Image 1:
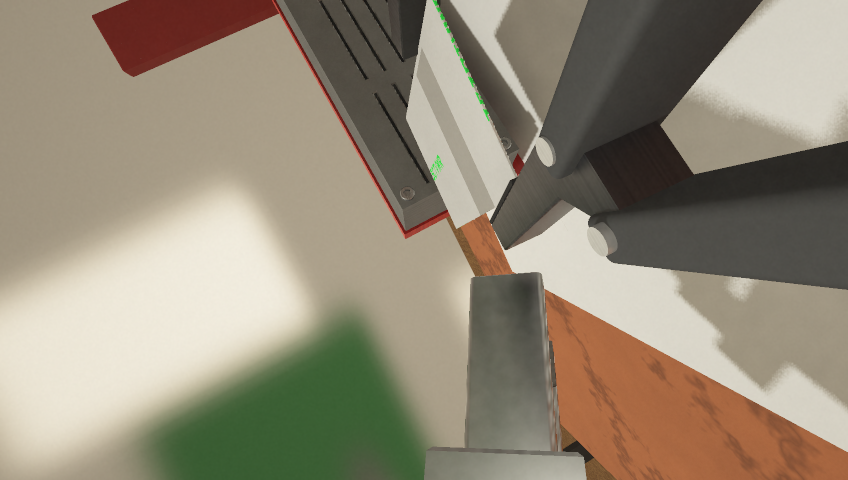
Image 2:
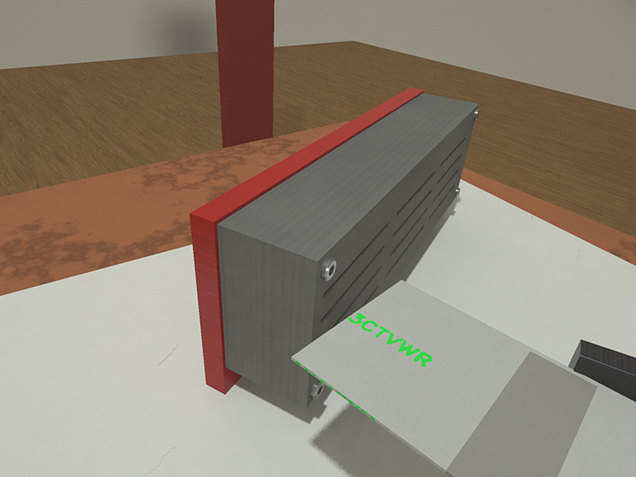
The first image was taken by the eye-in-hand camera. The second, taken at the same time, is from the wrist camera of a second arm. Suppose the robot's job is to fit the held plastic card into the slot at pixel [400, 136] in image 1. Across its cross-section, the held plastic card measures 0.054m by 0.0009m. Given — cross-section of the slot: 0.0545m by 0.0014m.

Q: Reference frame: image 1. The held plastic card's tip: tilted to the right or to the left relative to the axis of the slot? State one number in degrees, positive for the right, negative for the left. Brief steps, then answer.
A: Tip at [431, 173]
50 mm back along its center line: [451, 137]
If it were straight, that would be at [434, 110]
The difference has a component of 15.1 px to the right
At about 3.06 px/mm, that's 15.1 / 3.06 = 4.9 mm
Its rear end leans asin(4.9 / 50) = 6° that way, so its tip points to the left
Final answer: -6
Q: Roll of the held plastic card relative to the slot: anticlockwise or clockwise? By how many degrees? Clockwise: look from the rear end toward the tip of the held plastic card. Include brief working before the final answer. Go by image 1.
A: Across its tip, its midline runs from [407, 120] to [455, 225]
Matched to the slot, that would run from [404, 122] to [459, 224]
So it's rolled about 4° clockwise
Final answer: 4° clockwise
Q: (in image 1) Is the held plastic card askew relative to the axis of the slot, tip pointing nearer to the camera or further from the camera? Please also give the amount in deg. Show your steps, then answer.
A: Tip at [431, 173]
50 mm back along its center line: [451, 137]
If it were straight, that would be at [434, 110]
The difference has a component of 25.5 px nearer to the camera
At about 2.75 px/mm, that's 25.5 / 2.75 = 9.3 mm
Its rear end leans asin(9.3 / 50) = 11° that way, so its tip points further from the camera
Final answer: 11° further
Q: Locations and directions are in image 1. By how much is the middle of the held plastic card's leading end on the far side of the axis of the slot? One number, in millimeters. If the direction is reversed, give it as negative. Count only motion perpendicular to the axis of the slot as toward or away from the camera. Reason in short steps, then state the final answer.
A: Image 1: tip at [431, 173], slot at [400, 136]
Image 2: tip at [353, 314], slot at [360, 255]
Let g be the gap along the axis, d the offset away from image 1's camera, and s the offset to the right in image 1
s ≈ 13.6 mm
In image 1 it looks -17.1 mm out along the axis: 0.48 g + 0.87 d - 0.06 s = -17.1
In image 2 it looks 3.7 mm out along the axis: 0.96 g + 0.29 d + 0.04 s = 3.7
Solving: g = 10.7 mm, d = -24.6 mm
Final answer: -24.6
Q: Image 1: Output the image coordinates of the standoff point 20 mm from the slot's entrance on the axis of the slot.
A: [398, 113]
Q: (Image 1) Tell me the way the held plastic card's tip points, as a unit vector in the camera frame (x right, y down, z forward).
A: [-0.11, 0.07, 0.99]
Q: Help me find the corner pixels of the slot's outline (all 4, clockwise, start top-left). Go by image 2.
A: [388, 223], [387, 226], [325, 297], [325, 293]
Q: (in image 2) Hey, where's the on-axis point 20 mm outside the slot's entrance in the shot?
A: [414, 274]
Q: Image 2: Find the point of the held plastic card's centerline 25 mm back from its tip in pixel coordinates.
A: [426, 358]
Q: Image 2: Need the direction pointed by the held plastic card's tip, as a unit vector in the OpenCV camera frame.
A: [-0.75, -0.39, 0.53]
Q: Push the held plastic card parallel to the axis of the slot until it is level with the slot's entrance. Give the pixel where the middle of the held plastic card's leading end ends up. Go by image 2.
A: [322, 301]
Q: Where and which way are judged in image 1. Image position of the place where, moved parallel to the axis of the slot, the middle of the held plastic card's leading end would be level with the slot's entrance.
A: [431, 182]
